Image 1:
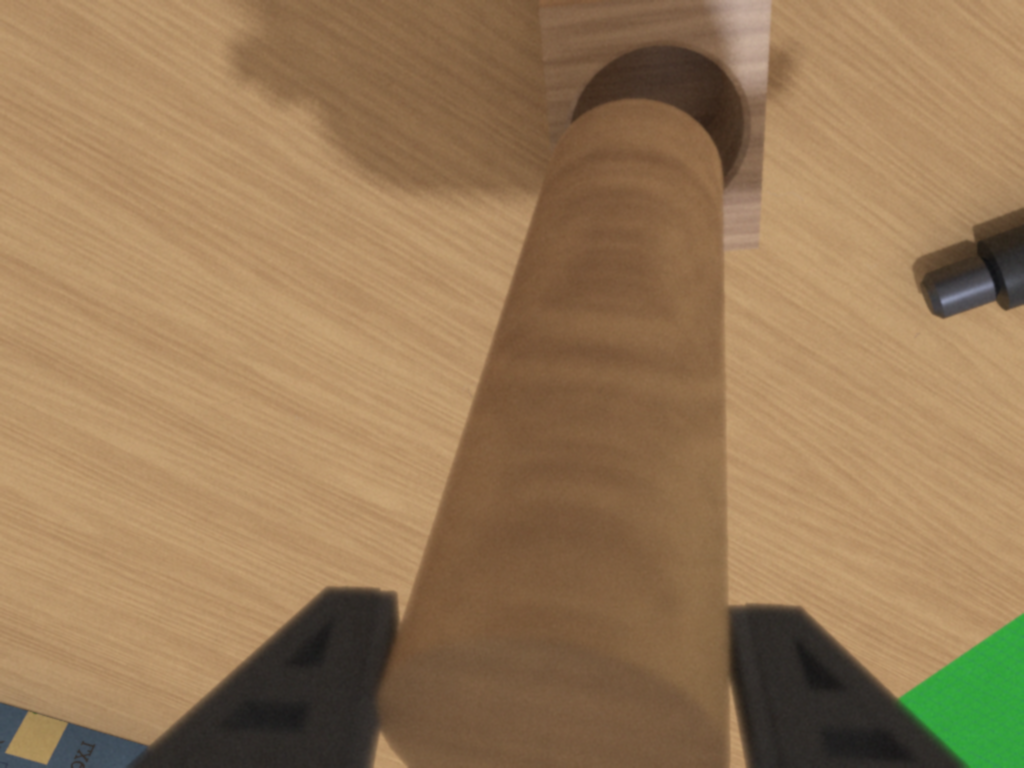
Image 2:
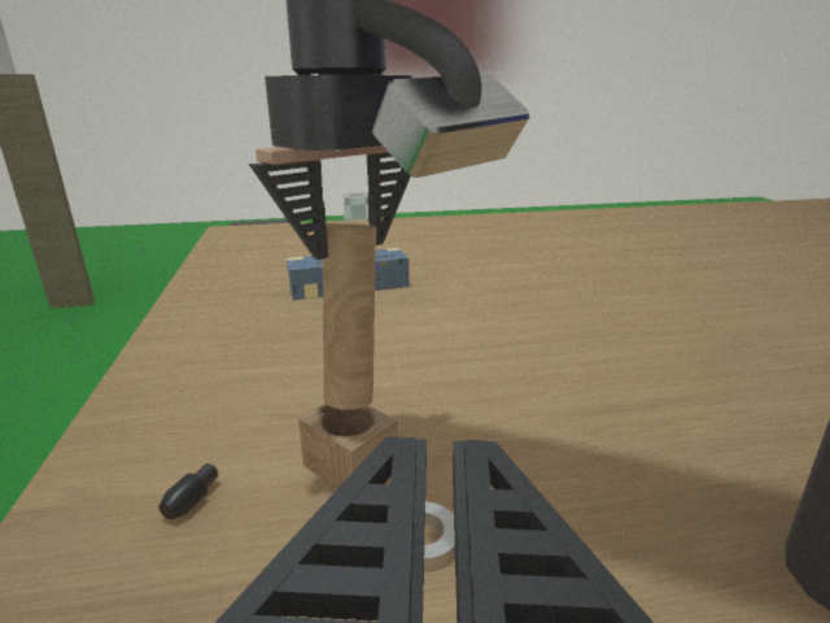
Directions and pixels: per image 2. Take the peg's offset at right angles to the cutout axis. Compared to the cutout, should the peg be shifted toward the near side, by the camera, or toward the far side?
Toward the near side, 6.1 mm.

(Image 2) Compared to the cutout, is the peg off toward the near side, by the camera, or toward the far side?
Toward the far side, 6.1 mm.

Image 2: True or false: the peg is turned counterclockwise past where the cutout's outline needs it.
False

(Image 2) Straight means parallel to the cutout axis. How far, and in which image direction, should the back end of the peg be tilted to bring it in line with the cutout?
3° to the left

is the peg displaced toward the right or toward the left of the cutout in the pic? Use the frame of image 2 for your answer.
toward the right

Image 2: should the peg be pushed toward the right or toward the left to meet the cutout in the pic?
toward the left

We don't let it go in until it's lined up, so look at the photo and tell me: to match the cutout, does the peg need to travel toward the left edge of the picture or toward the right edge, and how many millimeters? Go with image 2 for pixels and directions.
Toward the left edge, 1.1 mm

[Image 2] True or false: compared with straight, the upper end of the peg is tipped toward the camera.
False

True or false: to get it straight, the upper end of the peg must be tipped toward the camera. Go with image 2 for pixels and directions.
True

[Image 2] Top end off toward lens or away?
away
